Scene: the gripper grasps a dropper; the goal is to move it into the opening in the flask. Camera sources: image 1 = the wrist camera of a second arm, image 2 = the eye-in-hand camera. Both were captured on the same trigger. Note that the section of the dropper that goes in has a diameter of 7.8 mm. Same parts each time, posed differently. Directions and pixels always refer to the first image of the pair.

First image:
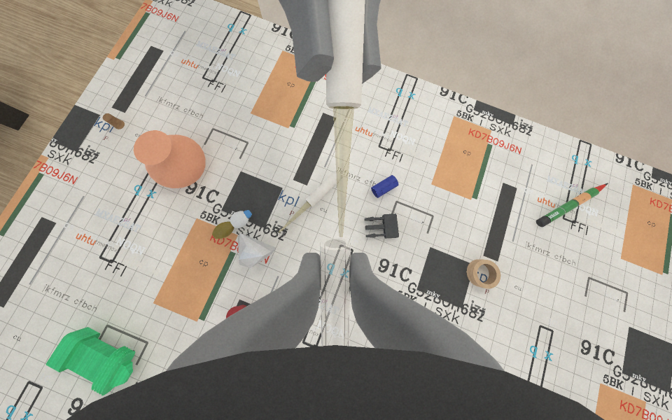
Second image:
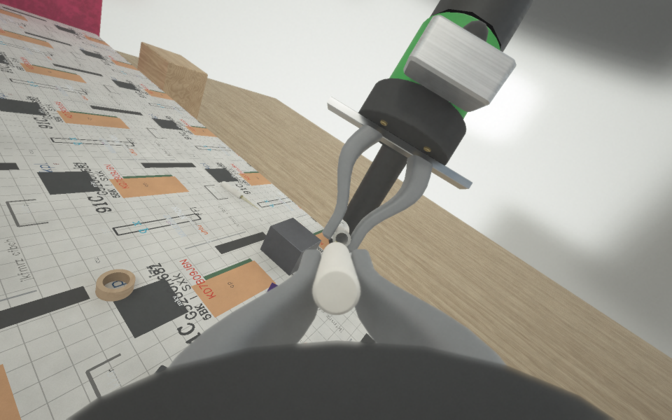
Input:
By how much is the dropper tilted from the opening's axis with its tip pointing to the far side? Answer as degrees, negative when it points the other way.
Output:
0

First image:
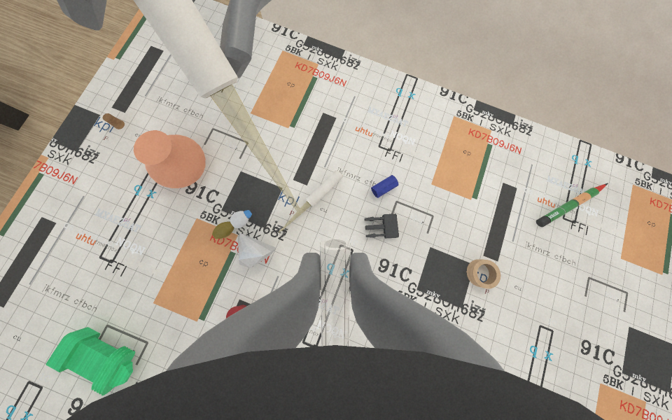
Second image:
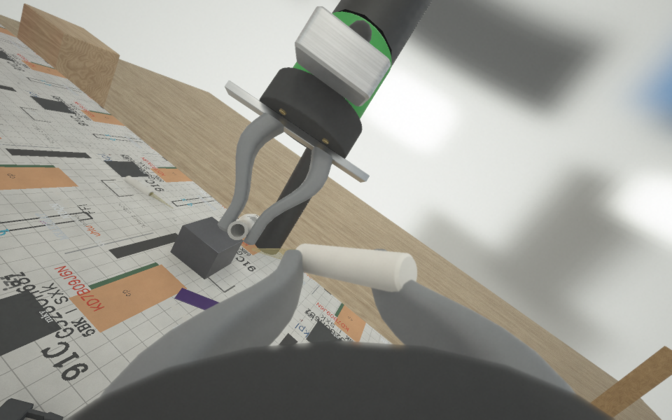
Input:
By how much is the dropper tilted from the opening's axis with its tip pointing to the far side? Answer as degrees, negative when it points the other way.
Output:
+16

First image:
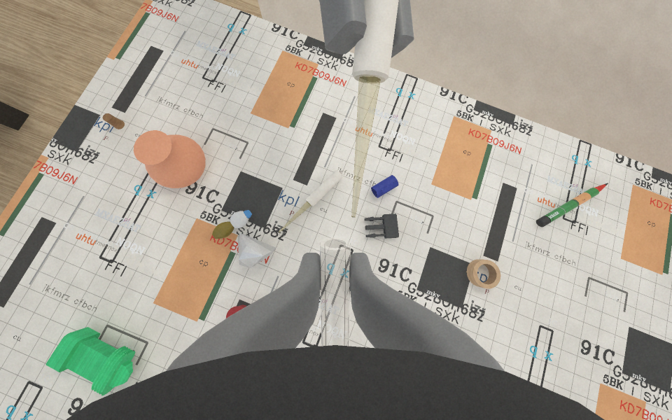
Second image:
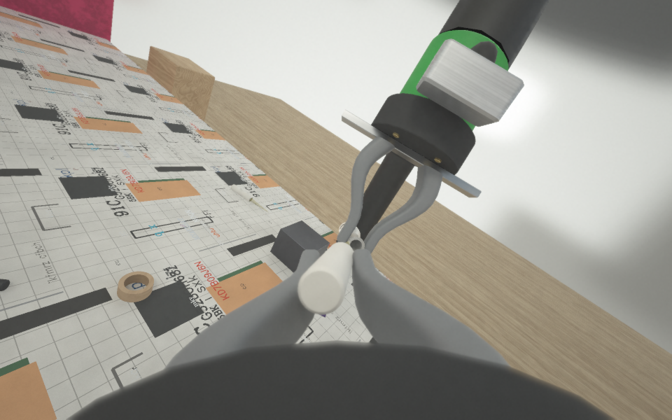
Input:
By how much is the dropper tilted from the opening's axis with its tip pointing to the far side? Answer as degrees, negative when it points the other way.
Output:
-4

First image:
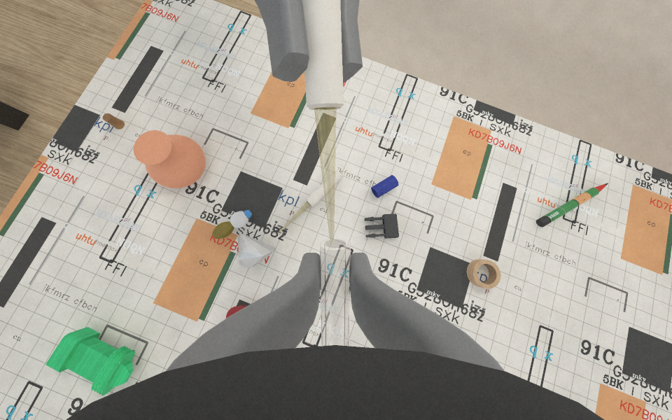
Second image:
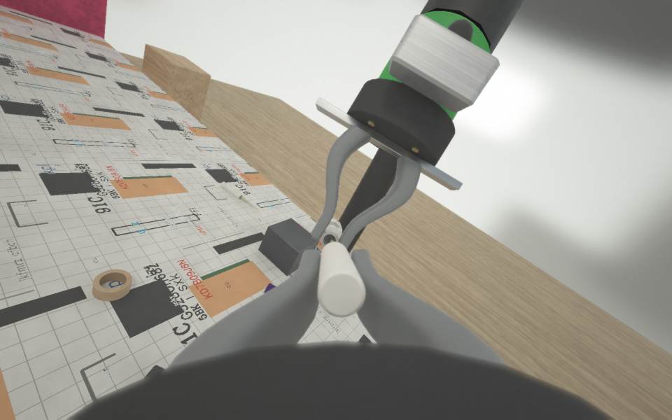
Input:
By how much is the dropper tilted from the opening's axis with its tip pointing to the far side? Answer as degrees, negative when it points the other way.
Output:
0
